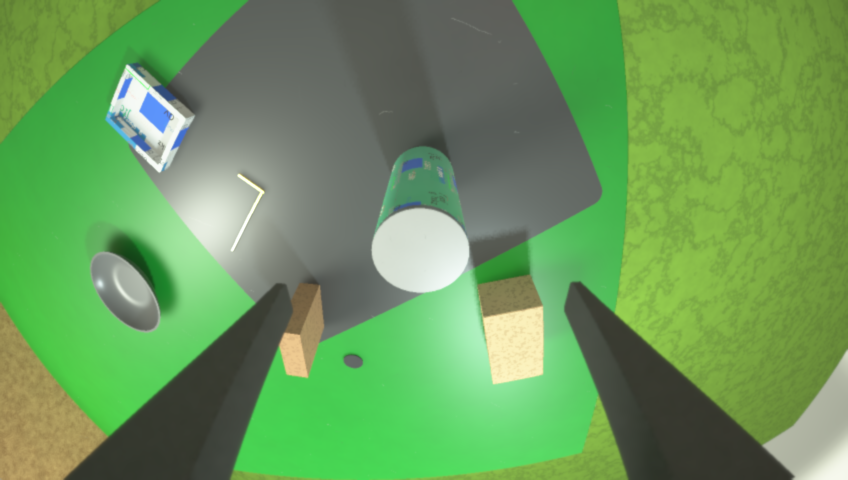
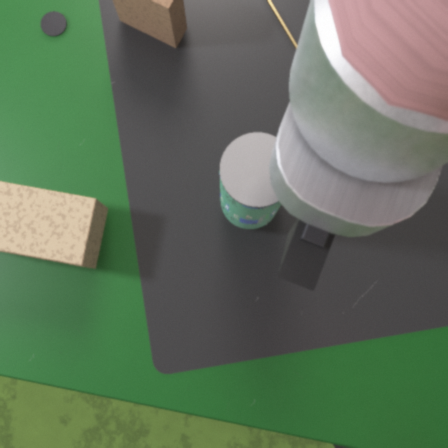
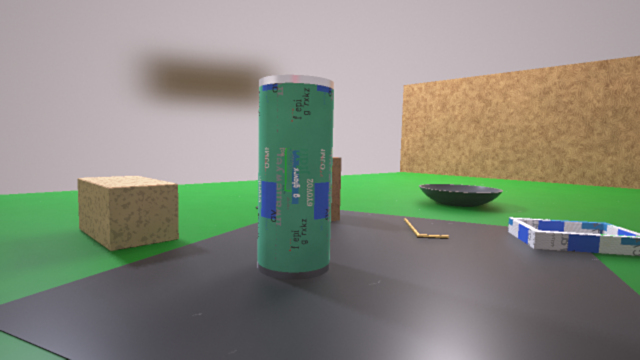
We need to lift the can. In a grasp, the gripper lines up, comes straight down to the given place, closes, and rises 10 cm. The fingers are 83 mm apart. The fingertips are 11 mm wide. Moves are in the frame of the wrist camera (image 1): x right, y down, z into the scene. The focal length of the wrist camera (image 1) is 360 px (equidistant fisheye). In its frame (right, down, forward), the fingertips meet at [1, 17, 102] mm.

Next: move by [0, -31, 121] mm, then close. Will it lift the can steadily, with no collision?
Yes

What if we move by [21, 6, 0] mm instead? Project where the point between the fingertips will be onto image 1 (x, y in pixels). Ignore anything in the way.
[499, 317]

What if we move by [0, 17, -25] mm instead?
[429, 389]

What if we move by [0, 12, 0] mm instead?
[428, 338]

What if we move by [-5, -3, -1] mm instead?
[409, 289]

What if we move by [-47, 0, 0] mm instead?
[271, 295]

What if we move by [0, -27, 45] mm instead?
[427, 214]

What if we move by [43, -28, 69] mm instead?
[515, 217]
